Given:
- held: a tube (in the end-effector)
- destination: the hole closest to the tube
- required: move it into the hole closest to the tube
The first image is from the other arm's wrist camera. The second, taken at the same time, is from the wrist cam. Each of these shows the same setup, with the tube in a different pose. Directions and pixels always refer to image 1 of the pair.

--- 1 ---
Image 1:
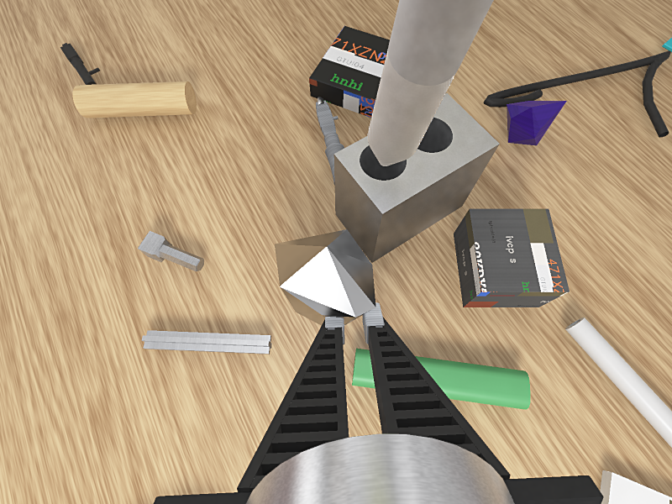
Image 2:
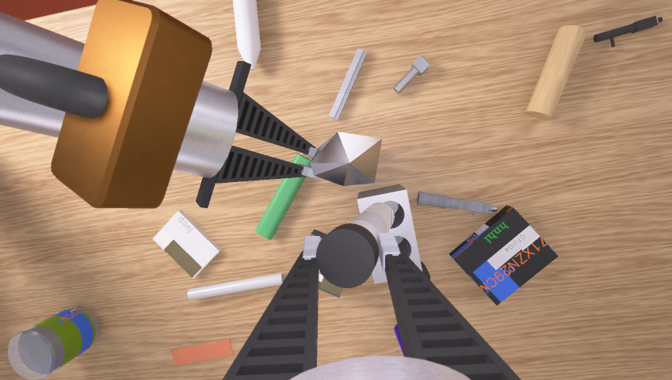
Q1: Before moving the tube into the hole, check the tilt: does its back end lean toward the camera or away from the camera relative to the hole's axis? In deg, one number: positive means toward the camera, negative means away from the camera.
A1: +8
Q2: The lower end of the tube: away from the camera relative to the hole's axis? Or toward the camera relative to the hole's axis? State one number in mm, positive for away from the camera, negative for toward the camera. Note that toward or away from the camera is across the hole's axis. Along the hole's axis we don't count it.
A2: -6.6
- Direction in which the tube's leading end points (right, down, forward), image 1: [-0.06, 0.24, 0.97]
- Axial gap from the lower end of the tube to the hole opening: 8.5 mm

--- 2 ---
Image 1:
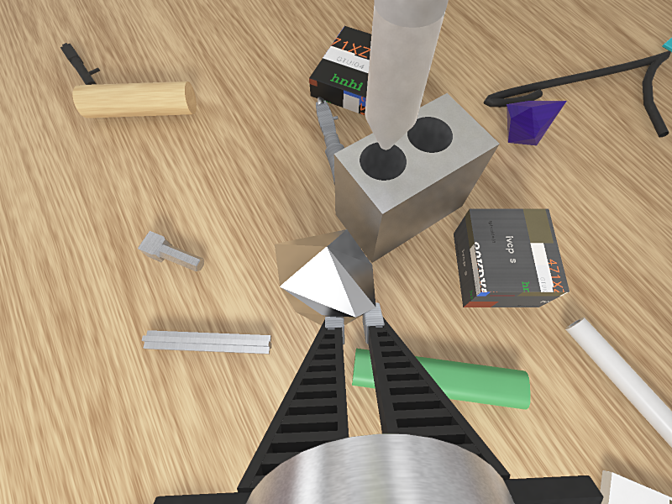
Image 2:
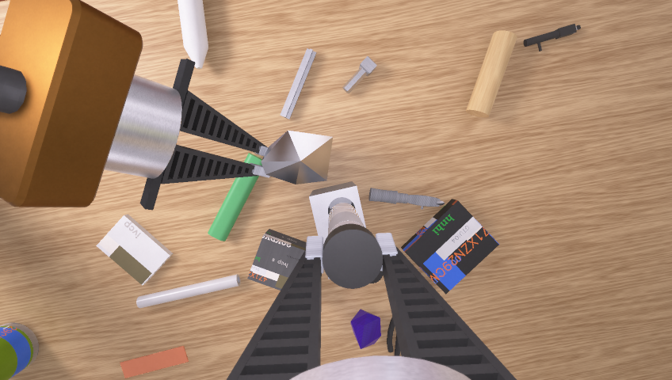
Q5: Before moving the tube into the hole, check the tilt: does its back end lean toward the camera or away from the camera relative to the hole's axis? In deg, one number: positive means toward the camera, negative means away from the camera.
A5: 0
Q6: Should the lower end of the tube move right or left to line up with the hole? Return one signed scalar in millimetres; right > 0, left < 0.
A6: 0.0
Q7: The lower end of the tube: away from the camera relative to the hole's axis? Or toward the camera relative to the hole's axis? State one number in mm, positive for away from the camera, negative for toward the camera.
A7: 0.0
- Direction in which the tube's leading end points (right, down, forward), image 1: [0.00, 0.39, 0.92]
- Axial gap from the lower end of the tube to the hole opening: 11.3 mm

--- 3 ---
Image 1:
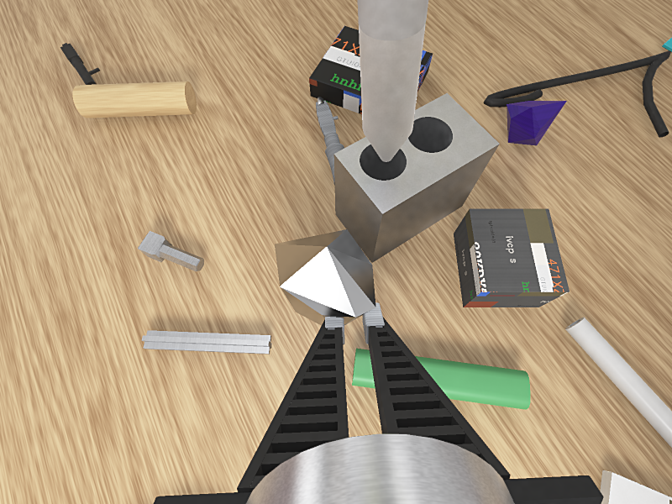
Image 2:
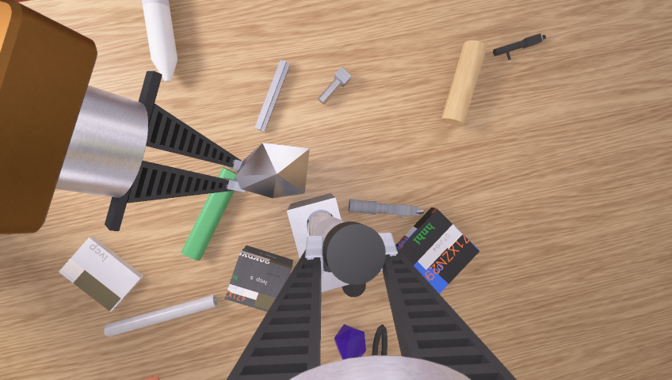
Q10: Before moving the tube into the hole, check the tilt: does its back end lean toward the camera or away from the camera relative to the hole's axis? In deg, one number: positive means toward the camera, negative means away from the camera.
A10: -3
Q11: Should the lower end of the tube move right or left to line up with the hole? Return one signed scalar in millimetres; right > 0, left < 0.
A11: -1.3
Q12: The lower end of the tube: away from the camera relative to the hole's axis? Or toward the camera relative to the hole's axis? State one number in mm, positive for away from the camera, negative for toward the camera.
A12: -1.7
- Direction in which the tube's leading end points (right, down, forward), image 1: [0.09, 0.45, 0.89]
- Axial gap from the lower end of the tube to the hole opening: 4.8 mm
